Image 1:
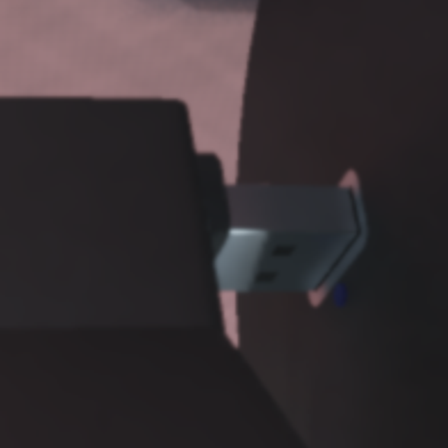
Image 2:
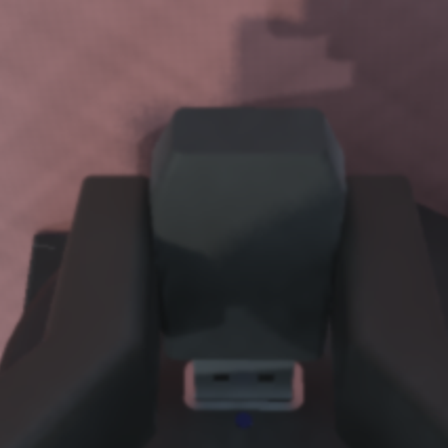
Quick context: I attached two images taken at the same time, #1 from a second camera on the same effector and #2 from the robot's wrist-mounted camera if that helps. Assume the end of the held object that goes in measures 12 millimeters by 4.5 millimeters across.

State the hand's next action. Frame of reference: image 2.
It's lined up and straight, so slide it straight in.
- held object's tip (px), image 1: (331, 241)
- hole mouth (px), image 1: (333, 240)
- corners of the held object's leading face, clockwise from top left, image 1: (350, 185), (359, 233), (313, 293), (306, 248)
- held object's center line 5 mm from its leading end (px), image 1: (278, 240)
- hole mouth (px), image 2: (243, 384)
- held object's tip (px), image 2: (243, 384)
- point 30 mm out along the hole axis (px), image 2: (247, 243)
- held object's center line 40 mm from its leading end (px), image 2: (247, 180)
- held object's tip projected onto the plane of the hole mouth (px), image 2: (243, 384)
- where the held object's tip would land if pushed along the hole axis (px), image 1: (332, 241)
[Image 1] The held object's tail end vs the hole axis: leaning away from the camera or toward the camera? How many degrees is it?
0 degrees
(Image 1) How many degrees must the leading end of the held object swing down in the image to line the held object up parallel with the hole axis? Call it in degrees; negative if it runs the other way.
0
